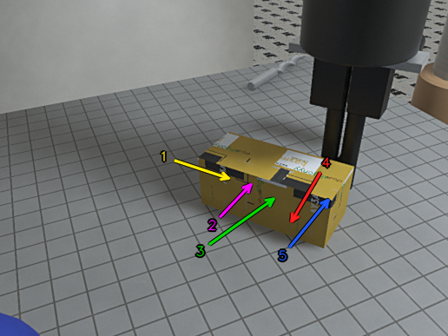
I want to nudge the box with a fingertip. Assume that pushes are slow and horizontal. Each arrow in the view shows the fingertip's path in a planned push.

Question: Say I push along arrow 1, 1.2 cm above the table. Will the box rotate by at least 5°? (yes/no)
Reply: no
